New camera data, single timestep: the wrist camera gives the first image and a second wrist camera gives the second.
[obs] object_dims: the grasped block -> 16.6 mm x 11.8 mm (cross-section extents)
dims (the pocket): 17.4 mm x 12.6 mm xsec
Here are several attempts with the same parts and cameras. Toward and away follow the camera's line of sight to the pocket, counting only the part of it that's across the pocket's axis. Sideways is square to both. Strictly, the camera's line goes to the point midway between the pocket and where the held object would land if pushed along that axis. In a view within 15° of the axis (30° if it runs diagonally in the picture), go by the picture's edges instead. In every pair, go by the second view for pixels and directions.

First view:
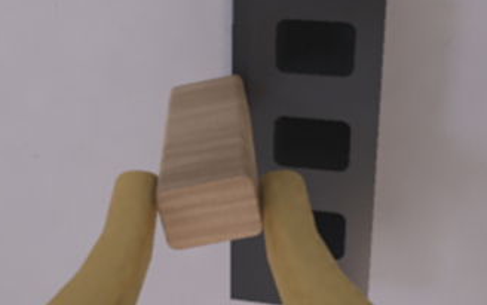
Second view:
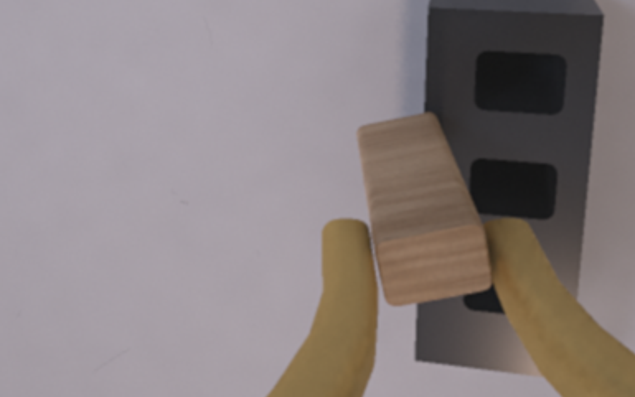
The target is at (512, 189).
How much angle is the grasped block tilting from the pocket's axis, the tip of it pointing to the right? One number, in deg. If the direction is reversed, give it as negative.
-11

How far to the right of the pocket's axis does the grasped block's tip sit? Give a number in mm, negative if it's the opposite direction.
-22.9

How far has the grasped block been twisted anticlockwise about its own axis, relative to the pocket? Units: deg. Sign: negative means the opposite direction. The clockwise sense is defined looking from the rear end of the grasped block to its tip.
12

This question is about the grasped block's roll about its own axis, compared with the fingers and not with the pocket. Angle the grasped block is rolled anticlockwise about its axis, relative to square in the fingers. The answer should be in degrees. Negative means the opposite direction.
12

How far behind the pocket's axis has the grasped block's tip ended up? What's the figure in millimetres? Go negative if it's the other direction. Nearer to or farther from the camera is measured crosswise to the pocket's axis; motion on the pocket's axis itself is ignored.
-9.3

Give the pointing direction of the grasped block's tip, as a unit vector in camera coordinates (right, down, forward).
[0.00, -0.25, 0.97]

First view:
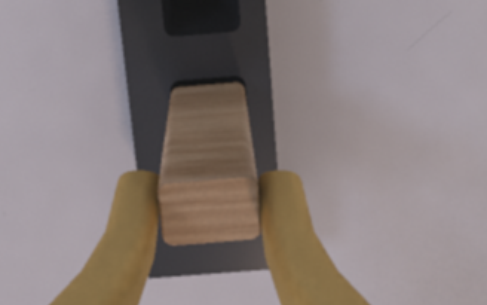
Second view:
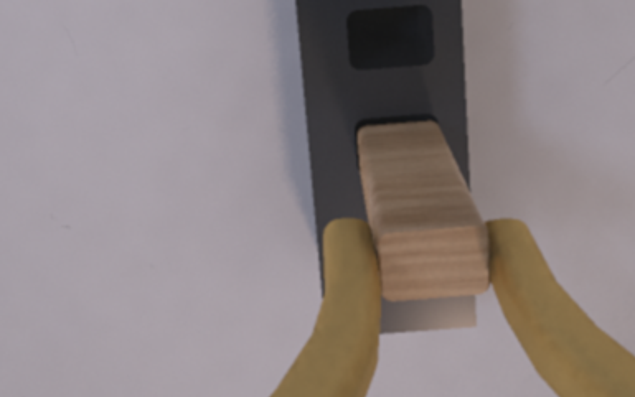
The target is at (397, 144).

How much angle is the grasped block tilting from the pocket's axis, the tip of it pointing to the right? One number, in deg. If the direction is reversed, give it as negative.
0

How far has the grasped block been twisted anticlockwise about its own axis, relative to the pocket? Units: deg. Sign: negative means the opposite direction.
0

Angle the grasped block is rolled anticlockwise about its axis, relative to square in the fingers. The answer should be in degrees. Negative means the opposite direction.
5

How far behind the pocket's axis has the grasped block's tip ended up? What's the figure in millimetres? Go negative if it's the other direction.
-0.2

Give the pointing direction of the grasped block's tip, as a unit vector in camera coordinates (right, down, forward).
[0.00, -0.21, 0.98]

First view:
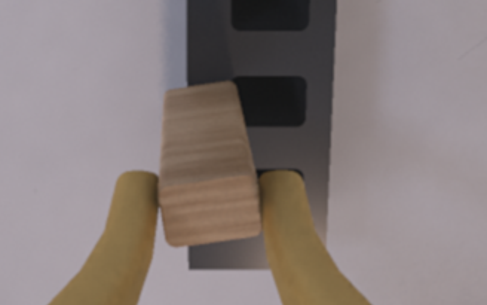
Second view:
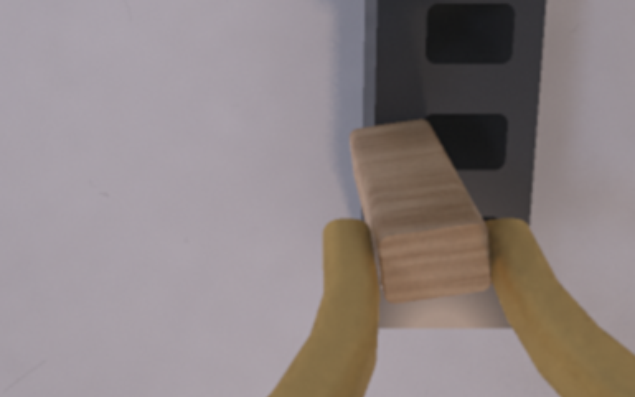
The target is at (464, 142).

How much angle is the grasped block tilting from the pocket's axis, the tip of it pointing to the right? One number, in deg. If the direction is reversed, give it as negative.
-3

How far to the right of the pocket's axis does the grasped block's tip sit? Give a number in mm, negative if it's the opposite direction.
-14.5

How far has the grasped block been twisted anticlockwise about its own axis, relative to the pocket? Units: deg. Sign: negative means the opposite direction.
8

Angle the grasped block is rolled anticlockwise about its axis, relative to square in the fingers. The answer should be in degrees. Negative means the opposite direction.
8

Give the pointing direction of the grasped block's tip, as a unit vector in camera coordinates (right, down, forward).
[-0.04, -0.21, 0.98]

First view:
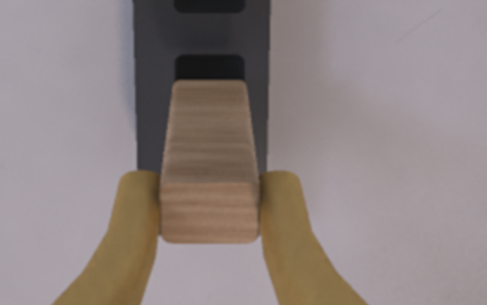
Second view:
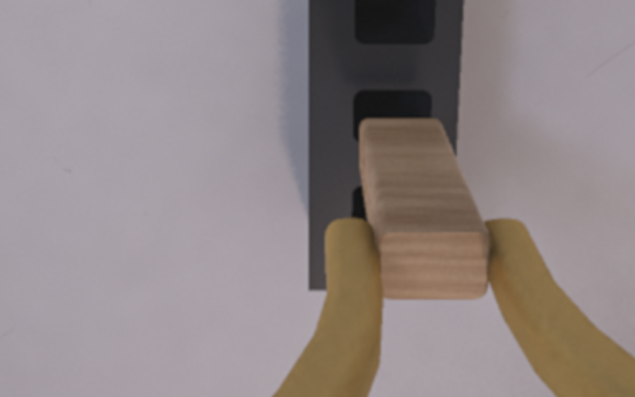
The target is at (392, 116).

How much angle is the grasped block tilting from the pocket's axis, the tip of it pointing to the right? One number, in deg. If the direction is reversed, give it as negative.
0

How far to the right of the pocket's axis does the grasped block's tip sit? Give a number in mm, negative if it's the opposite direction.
0.0

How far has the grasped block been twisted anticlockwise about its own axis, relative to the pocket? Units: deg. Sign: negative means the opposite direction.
0

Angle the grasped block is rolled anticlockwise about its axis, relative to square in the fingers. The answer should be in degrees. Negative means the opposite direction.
0

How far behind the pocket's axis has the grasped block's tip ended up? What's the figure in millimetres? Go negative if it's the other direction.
0.0

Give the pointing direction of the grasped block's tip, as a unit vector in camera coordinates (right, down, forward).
[0.00, -0.25, 0.97]

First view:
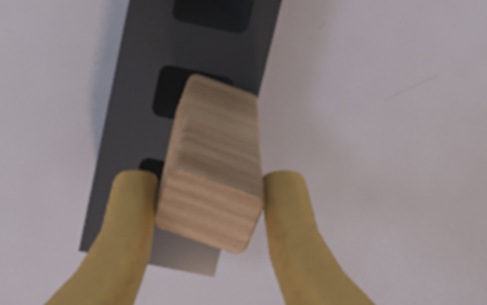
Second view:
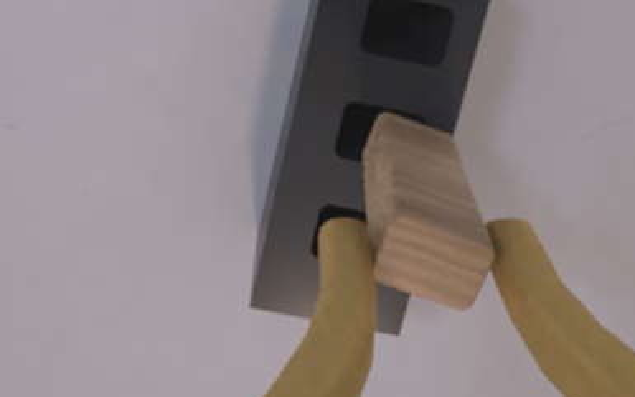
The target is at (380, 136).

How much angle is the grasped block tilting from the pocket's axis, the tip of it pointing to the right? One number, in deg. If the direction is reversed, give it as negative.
3

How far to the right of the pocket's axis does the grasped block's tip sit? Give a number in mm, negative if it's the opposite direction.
4.7

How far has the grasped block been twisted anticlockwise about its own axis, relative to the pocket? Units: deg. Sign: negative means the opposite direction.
-8

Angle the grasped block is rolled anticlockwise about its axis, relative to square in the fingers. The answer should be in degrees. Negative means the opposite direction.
-20

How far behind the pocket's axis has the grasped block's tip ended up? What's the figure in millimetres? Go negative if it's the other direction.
3.3

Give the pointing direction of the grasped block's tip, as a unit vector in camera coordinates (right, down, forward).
[0.04, -0.23, 0.97]

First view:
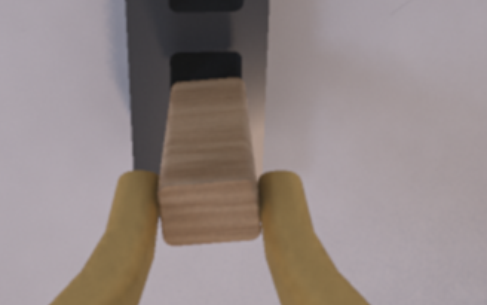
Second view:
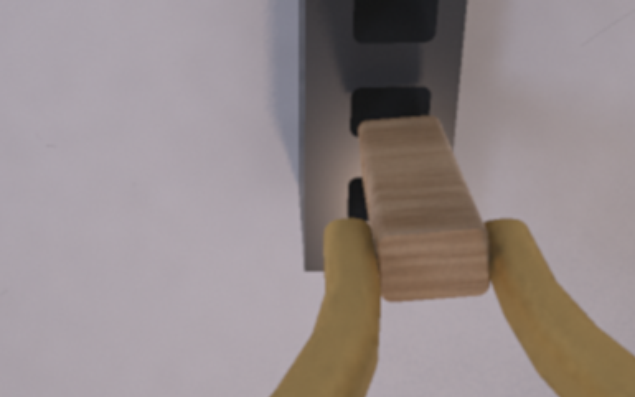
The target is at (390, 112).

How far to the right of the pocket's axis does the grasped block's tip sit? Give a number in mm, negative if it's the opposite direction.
0.2

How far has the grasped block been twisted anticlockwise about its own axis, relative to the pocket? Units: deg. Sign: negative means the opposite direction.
5

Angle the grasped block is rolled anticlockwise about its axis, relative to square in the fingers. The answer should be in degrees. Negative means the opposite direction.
5

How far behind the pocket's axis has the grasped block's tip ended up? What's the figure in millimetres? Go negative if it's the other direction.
0.3

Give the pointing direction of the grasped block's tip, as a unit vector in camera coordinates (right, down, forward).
[0.00, -0.25, 0.97]
